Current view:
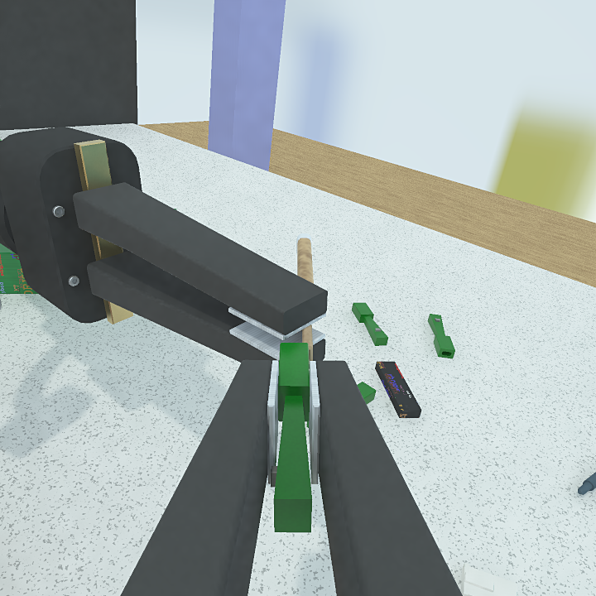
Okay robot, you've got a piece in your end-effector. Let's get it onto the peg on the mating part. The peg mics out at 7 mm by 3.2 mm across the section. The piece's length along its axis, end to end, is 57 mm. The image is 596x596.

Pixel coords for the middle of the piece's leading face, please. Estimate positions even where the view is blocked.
(294,359)
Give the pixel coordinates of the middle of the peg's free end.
(307,356)
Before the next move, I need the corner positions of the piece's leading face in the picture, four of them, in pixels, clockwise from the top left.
(279,342), (308,342), (307,375), (280,375)
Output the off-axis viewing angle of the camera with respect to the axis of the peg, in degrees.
35°
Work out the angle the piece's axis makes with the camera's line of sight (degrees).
35°
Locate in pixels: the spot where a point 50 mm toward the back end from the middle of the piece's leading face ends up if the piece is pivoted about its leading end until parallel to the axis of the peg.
(293,487)
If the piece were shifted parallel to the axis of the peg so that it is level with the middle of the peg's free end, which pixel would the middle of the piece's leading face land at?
(294,358)
